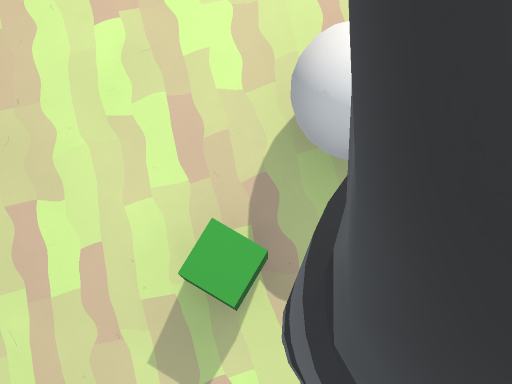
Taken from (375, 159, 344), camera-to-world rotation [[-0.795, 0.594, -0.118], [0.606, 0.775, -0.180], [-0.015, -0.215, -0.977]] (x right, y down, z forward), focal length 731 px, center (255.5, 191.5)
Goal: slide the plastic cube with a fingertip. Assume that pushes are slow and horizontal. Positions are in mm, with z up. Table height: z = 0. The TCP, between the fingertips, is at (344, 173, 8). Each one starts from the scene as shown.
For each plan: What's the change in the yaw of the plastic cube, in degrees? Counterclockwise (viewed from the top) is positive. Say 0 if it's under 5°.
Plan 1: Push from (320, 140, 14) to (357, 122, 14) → 0
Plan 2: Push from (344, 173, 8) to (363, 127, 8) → 0
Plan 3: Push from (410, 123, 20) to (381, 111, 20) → -13
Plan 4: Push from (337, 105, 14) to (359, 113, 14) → 0
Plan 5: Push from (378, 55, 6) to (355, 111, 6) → -23
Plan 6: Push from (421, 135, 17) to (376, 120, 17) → 0
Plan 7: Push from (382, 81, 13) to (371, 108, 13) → 0
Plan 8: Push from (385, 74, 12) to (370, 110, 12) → 0
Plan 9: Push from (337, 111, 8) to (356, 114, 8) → 0
